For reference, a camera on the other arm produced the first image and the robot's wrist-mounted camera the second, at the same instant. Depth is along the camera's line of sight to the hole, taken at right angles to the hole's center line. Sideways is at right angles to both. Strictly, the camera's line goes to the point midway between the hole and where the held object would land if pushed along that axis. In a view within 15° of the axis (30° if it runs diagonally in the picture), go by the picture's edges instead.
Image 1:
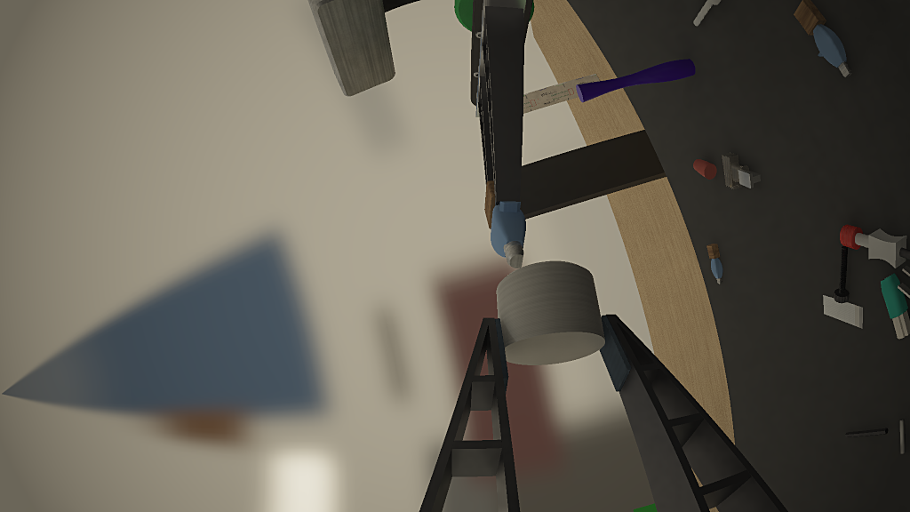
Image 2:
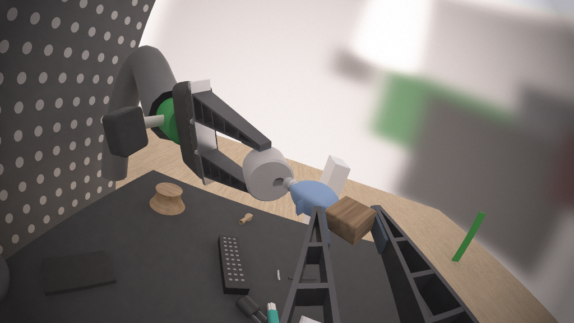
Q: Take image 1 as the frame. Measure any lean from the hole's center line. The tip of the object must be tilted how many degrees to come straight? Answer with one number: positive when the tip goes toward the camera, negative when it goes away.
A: -22°
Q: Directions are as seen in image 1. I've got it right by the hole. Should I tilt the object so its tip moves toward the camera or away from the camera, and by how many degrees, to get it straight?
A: Tip away from the camera, 22°
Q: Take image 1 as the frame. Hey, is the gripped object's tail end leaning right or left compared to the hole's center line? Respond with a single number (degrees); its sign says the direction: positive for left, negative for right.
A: 8
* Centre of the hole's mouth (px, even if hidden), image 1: (545, 292)
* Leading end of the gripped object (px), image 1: (517, 261)
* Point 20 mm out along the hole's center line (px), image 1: (538, 243)
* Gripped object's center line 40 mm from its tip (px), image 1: (501, 210)
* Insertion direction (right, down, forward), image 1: [0.00, 0.84, -0.54]
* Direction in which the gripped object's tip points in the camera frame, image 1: [0.04, 0.56, -0.83]
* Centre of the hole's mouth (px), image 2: (279, 183)
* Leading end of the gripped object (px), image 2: (286, 182)
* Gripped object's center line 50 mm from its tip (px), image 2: (356, 222)
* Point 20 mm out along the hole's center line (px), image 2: (287, 201)
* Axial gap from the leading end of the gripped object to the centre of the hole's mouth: 13.0 mm
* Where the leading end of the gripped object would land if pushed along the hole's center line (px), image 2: (280, 171)
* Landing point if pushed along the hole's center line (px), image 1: (521, 294)
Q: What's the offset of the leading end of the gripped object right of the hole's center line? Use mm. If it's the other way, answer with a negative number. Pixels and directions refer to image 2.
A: 4.4
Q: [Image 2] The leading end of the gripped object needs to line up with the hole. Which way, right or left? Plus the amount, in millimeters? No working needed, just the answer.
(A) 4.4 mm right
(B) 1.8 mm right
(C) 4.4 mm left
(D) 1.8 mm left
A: C
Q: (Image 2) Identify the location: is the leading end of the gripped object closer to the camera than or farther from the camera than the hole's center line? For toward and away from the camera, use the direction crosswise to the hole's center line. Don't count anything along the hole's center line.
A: Closer
